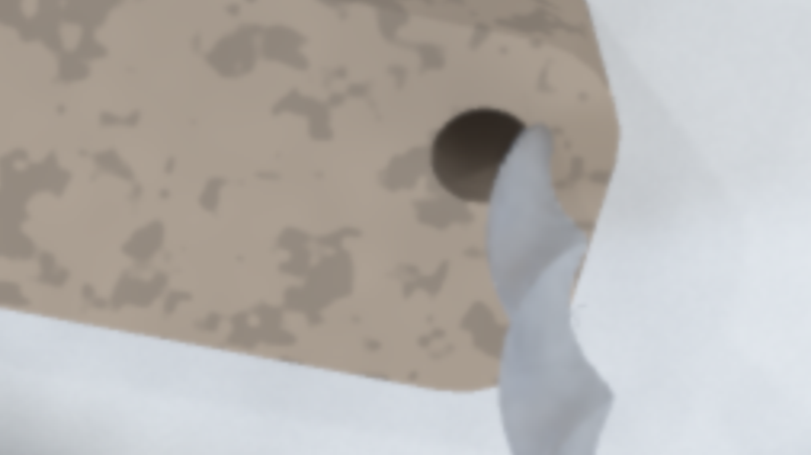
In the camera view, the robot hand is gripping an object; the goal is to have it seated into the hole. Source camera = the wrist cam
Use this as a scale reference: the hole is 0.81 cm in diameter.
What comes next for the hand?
Tilt the object's tail end 4° towards the camera, pivoting on its leading end. Move the object 3.2 mm left and 1.0 mm towards the camera. Then guide it straight in.
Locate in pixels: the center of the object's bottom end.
(527, 163)
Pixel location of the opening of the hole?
(483, 155)
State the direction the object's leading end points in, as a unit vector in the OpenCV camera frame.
[0.00, -0.53, 0.85]
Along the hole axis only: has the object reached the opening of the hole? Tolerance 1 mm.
Yes
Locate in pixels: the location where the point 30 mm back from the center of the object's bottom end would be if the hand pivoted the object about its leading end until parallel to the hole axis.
(563, 375)
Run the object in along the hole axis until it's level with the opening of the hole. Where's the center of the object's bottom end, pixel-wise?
(526, 160)
